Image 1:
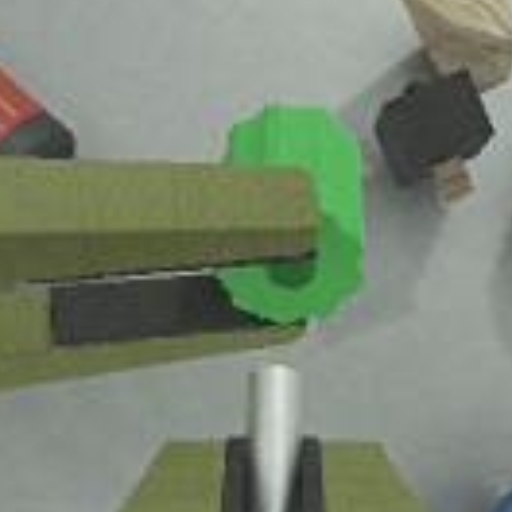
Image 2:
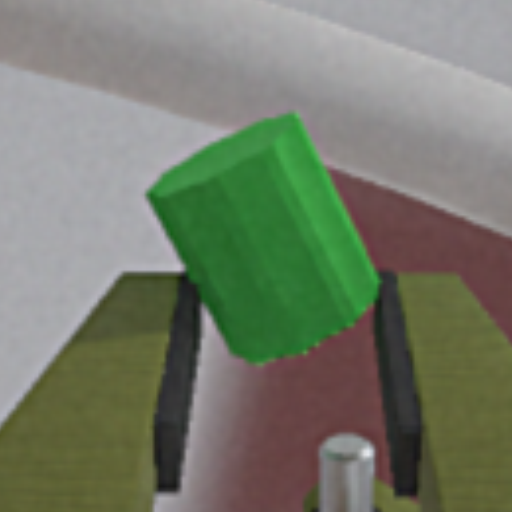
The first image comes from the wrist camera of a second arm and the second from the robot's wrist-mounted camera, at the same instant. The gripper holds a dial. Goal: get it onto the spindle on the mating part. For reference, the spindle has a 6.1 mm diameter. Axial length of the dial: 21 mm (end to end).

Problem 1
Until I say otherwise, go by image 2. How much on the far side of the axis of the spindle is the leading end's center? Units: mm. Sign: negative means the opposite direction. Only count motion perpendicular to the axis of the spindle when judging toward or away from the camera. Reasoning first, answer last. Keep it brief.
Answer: Image 2: leading end at (307, 319), spindle at (346, 444)
Image 1: leading end at (290, 269), spindle at (273, 370)
Let g be the gap along the axis, d the offset away from image 2's camera, and s the offset to the right in image 2
s ≈ -4.3 mm
In image 2 it looks 14.0 mm out along the axis: 0.89 g + 0.46 d + 0.01 s = 14.0
In image 1 it looks 2.1 mm across the axis (right is positive): 1.0 d = 2.1
Solving: g = 14.7 mm, d = 2.1 mm
Answer: 2.1
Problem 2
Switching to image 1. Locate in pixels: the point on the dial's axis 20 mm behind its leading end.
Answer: (289, 169)
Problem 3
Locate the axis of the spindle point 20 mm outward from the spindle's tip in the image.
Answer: (273, 213)
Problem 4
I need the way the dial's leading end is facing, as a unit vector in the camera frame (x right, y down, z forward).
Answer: [-0.01, 0.77, -0.64]
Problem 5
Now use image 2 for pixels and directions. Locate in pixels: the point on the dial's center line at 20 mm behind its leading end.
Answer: (227, 163)
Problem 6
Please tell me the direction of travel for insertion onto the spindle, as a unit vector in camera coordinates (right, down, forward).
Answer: [0.04, 0.93, 0.36]
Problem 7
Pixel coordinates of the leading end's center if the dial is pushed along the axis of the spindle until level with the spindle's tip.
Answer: (309, 436)
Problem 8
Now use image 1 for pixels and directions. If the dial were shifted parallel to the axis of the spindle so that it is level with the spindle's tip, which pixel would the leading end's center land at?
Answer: (290, 382)
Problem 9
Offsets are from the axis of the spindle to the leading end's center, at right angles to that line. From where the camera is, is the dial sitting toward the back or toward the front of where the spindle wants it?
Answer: back
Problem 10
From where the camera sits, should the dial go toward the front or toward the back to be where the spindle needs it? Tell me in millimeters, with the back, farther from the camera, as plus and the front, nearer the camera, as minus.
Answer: -4.3 mm
